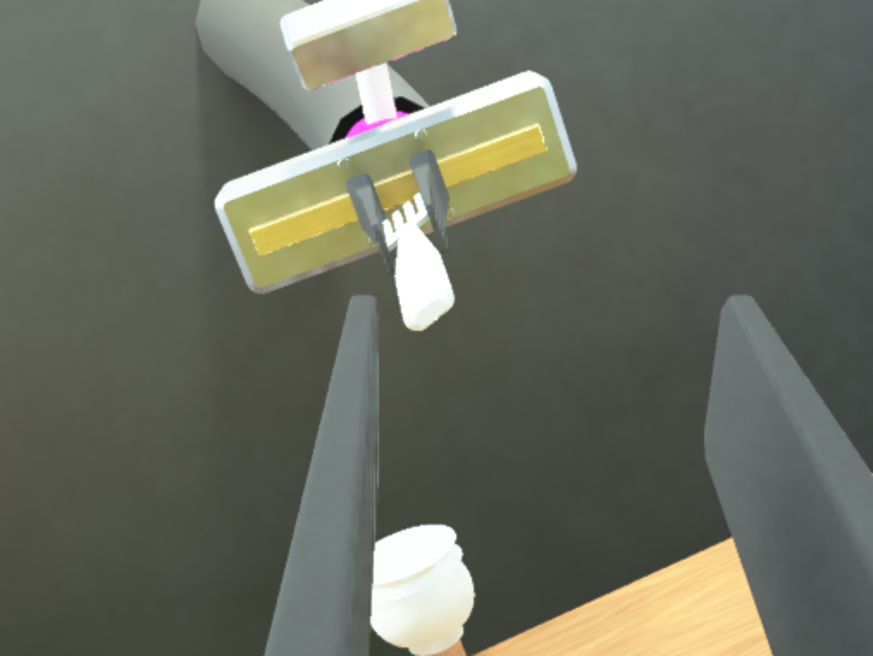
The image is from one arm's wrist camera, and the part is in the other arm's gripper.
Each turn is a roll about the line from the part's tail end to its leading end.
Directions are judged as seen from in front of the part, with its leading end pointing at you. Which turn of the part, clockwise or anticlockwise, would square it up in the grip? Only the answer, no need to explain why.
clockwise
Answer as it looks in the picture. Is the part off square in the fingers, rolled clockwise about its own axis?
no
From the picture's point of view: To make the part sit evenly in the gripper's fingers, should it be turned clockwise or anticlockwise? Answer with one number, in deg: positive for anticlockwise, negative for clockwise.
-20
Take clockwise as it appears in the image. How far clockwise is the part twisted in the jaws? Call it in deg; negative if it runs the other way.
-20
